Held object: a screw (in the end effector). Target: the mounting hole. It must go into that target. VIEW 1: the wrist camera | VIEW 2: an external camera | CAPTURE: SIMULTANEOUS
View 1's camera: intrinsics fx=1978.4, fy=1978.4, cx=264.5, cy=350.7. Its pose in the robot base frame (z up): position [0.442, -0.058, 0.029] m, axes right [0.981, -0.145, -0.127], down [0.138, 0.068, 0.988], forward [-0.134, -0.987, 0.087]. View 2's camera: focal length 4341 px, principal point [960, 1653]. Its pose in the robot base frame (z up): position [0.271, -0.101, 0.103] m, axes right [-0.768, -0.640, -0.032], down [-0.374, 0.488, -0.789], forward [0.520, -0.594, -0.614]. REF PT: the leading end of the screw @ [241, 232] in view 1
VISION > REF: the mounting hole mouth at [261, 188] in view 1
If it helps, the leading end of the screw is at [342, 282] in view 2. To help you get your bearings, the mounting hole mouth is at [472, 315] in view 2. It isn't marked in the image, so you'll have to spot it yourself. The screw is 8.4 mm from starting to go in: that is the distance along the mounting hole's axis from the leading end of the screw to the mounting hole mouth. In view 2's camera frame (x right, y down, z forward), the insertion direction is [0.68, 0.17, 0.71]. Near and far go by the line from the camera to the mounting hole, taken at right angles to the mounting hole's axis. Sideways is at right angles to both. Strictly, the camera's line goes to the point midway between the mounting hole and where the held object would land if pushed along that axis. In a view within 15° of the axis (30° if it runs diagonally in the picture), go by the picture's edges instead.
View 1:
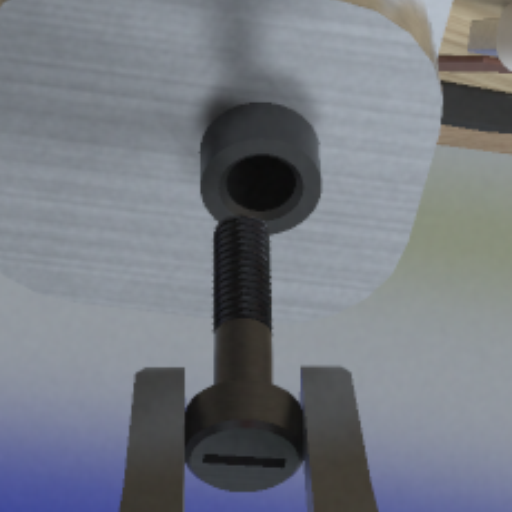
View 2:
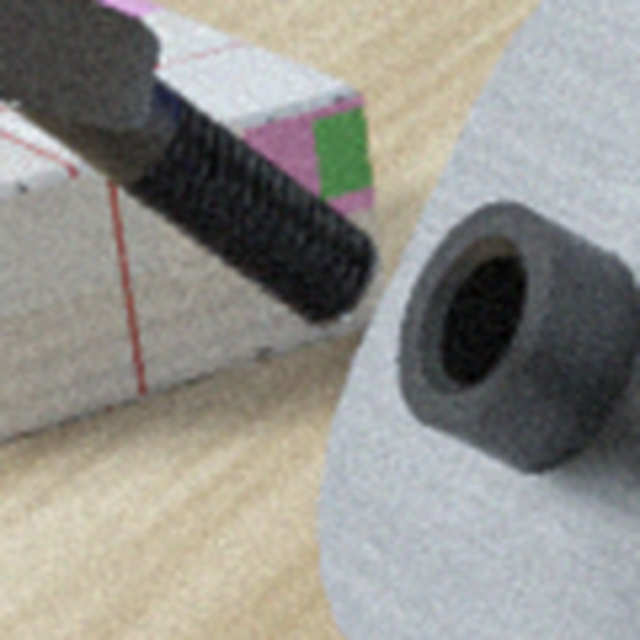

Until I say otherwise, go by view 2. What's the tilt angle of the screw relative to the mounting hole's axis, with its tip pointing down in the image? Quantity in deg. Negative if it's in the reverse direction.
+8
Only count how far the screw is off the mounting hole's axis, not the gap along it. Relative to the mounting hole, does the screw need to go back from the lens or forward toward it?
Back from the lens, 2 mm.
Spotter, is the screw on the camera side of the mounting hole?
Yes
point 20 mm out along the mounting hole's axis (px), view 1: [266, 335]
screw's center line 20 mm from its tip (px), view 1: [243, 414]
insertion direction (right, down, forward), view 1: [-0.02, -0.67, 0.74]
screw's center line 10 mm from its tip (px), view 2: [174, 158]
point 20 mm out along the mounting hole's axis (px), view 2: [119, 133]
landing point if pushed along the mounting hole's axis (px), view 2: [483, 353]
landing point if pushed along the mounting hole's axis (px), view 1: [240, 174]
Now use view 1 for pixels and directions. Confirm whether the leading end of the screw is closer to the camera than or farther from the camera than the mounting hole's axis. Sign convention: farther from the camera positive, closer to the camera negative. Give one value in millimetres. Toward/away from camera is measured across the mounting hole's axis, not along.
-2
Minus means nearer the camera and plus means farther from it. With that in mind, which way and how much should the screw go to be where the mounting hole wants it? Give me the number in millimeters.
+2 mm
